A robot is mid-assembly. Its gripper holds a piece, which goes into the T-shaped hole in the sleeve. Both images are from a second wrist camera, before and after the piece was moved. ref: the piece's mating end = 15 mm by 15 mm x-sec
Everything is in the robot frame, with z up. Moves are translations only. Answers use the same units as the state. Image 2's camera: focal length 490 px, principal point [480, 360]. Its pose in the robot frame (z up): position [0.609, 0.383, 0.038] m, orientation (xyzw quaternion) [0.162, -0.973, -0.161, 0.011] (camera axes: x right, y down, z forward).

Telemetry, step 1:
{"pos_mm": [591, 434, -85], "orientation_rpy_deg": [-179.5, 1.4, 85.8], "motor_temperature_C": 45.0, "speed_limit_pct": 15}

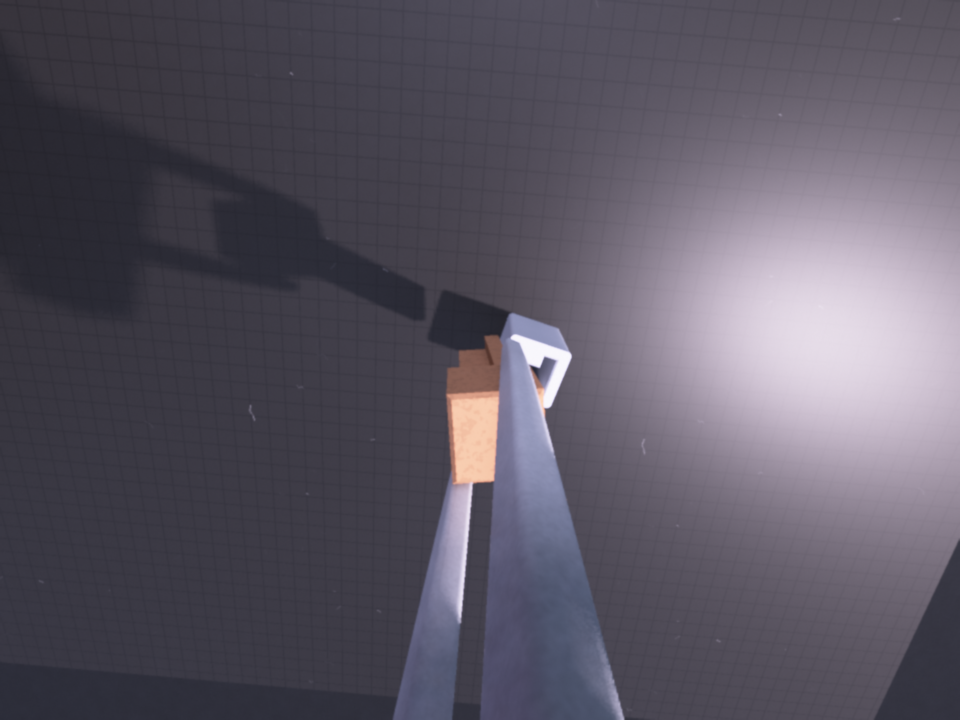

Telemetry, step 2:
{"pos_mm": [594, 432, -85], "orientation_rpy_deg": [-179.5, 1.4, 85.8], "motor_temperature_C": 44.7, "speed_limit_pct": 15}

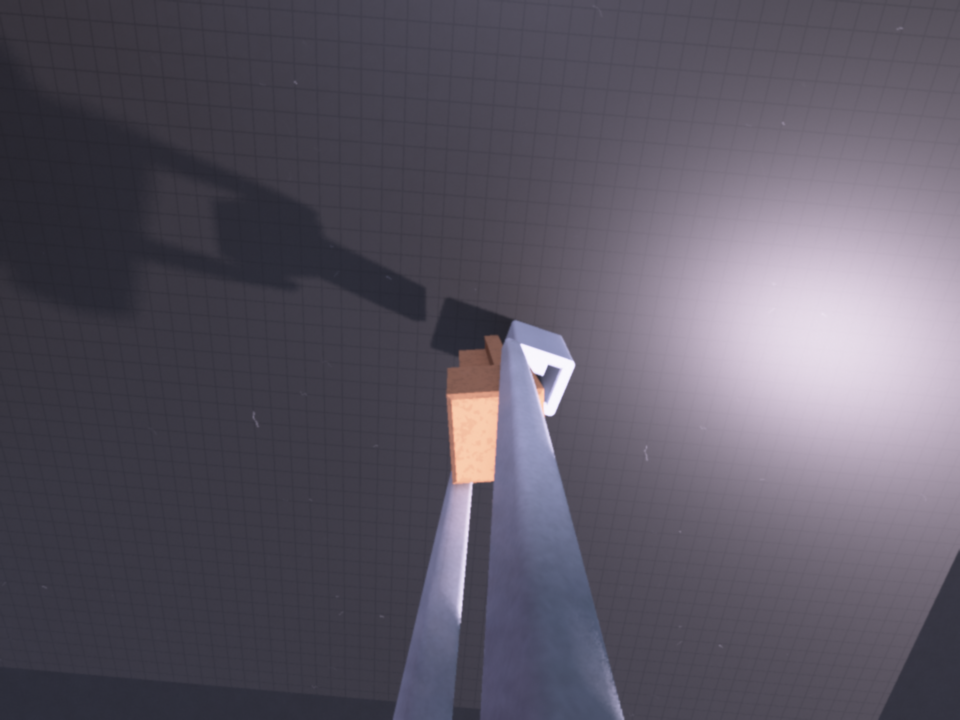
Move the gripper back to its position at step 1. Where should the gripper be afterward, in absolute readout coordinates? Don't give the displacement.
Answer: [591, 434, -85]
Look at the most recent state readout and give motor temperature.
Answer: 44.7 C
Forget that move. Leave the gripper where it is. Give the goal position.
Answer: [594, 432, -85]
